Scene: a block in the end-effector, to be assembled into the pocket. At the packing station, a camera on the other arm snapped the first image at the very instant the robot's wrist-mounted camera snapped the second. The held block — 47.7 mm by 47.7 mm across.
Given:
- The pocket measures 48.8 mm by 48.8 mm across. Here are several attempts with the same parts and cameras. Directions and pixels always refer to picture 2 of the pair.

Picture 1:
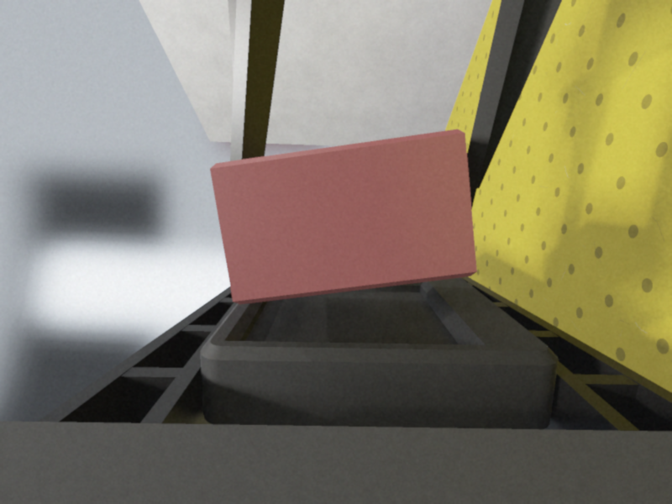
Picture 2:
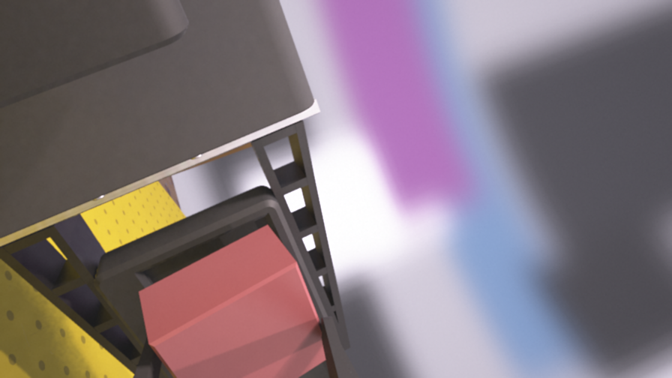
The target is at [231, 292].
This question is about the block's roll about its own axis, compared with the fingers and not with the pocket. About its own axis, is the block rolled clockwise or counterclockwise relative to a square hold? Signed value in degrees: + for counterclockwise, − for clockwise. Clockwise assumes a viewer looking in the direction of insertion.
18
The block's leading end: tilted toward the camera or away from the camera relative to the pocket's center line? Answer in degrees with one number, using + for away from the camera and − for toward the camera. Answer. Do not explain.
-1
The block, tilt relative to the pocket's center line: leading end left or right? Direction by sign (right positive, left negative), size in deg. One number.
-9
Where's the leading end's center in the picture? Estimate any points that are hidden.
[230, 301]

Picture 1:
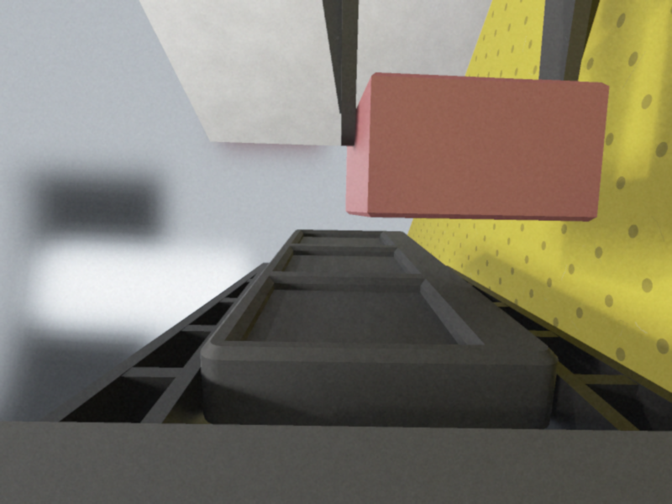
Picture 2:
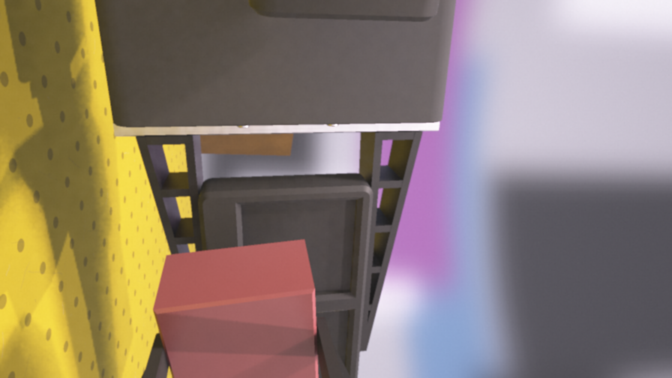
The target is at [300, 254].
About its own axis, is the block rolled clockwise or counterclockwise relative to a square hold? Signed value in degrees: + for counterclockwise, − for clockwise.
4
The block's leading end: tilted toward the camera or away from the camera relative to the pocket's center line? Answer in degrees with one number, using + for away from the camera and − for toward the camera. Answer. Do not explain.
-4
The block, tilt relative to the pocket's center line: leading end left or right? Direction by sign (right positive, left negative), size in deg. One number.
1
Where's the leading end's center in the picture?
[244, 296]

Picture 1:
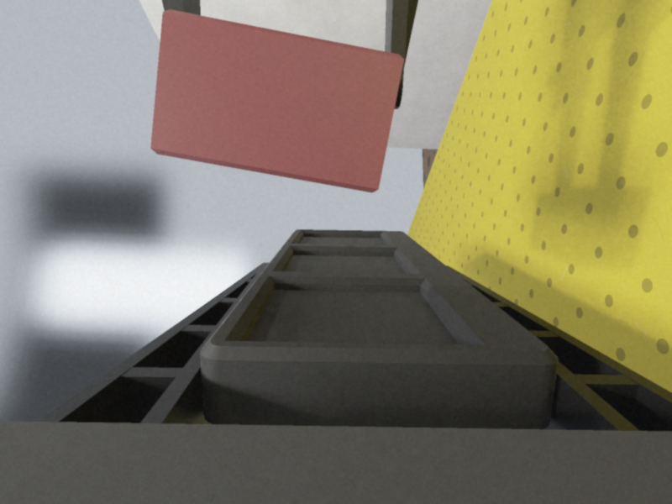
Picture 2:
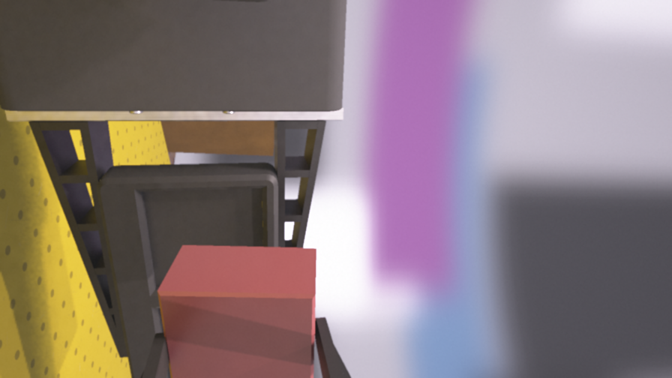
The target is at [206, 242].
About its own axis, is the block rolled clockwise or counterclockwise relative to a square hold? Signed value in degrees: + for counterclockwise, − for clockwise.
0
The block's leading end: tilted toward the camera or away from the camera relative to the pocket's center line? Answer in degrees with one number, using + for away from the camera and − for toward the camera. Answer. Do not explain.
-1
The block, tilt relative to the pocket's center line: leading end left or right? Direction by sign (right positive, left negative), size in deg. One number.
9
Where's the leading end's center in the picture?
[252, 298]

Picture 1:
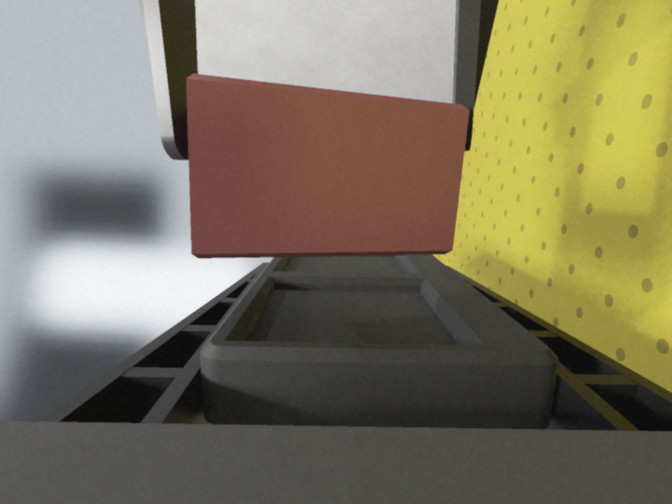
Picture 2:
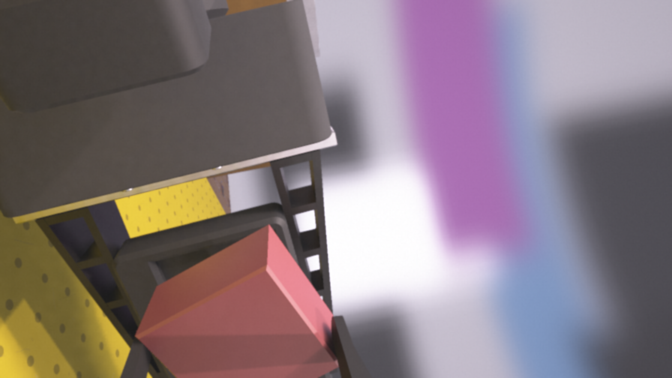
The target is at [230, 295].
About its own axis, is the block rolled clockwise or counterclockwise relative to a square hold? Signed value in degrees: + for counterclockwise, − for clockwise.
31
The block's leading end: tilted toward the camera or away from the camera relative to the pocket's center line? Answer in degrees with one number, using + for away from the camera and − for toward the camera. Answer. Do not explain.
1
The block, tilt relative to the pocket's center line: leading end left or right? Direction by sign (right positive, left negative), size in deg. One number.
2
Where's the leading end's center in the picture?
[248, 299]

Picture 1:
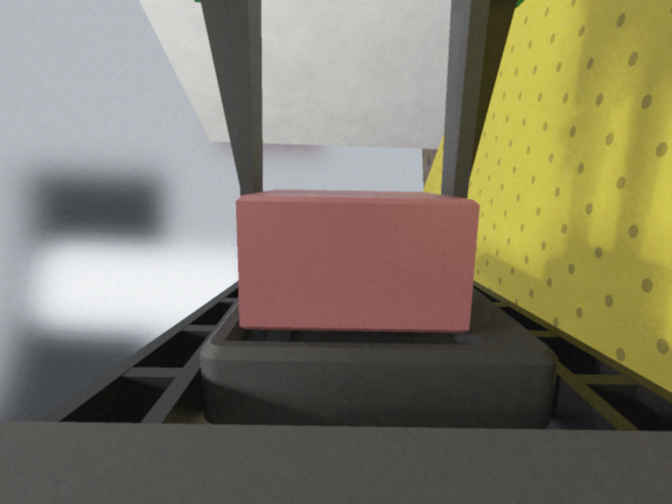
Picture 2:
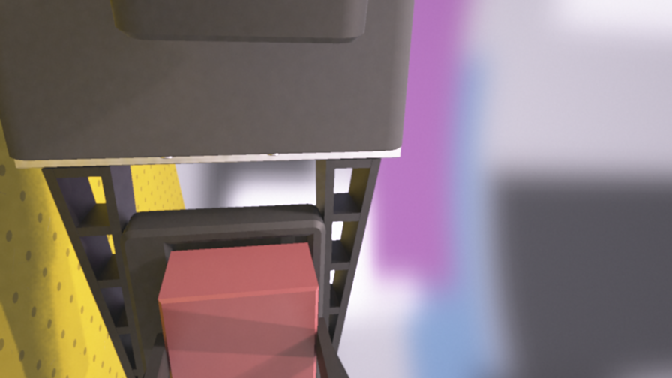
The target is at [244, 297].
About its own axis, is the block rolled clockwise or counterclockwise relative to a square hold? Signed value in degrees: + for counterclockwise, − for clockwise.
0
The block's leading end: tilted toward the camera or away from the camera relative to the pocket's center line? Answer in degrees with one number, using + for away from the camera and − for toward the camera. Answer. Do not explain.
0
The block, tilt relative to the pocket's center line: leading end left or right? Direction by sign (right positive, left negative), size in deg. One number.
0
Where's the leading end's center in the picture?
[244, 299]
